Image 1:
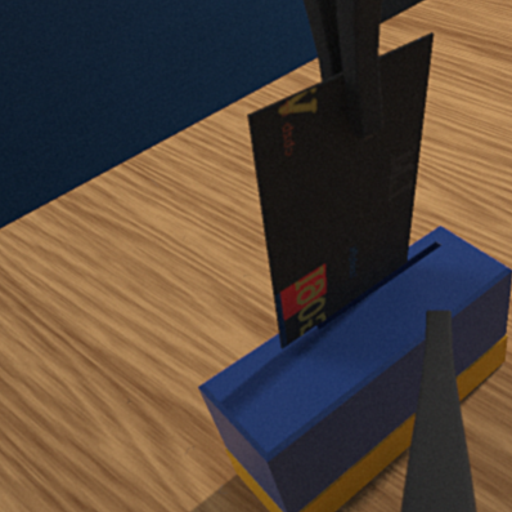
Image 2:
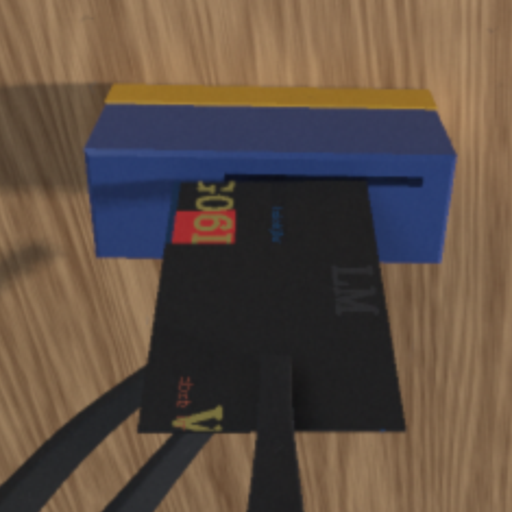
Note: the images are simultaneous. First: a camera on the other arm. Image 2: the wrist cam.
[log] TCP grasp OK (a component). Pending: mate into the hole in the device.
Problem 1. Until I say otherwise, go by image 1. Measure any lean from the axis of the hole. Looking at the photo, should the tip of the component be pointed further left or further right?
It should be pointed further right.
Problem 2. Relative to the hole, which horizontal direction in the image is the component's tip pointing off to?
Left
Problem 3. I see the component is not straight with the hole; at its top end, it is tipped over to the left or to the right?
It is tipped to the right.
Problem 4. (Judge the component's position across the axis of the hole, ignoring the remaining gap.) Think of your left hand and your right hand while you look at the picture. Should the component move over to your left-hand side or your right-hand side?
It should move over to the right-hand side.
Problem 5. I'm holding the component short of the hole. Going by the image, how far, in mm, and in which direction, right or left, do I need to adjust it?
12.0 mm, right
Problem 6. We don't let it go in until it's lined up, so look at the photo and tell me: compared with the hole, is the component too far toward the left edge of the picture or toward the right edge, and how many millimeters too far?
Toward the left edge, 12.0 mm
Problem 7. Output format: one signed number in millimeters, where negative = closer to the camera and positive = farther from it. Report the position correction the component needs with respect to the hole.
8.8
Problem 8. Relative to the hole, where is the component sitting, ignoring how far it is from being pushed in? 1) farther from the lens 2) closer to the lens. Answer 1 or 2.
2
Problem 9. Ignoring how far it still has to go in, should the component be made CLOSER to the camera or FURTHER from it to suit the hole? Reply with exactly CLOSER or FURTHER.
FURTHER
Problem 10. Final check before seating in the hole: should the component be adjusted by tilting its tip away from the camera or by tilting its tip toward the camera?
It should be adjusted by tilting its tip 7° toward the camera.
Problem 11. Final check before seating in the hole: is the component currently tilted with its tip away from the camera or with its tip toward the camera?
It is tilted with its tip 7° away from the camera.
